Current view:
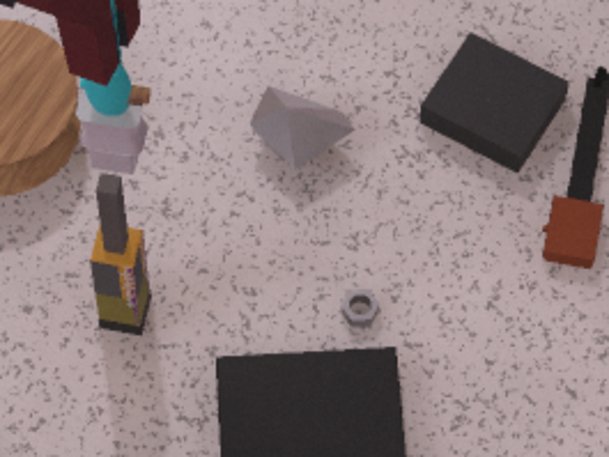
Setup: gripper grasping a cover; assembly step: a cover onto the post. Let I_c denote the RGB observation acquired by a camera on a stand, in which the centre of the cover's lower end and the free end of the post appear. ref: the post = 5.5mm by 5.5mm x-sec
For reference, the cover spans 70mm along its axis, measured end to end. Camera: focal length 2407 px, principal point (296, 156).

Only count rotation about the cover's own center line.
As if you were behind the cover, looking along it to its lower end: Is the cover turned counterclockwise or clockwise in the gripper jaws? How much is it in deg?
Counterclockwise, 12°
